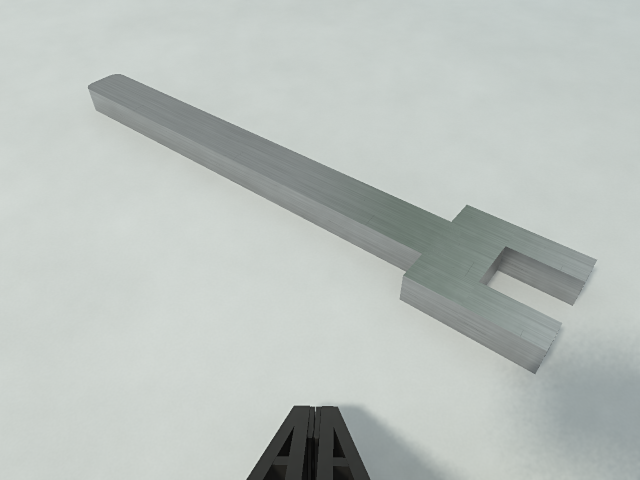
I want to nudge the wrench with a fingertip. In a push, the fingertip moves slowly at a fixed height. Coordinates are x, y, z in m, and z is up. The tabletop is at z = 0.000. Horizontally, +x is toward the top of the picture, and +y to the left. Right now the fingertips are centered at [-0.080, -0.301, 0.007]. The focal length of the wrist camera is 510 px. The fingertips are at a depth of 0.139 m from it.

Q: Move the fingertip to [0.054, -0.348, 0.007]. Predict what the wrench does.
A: It slides, and turns counterclockwise by about 25° (seen from above).

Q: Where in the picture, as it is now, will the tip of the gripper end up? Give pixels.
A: [419, 154]

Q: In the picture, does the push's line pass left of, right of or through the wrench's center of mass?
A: Right of it

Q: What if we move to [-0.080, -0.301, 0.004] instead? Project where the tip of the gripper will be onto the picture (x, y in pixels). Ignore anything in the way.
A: [315, 440]
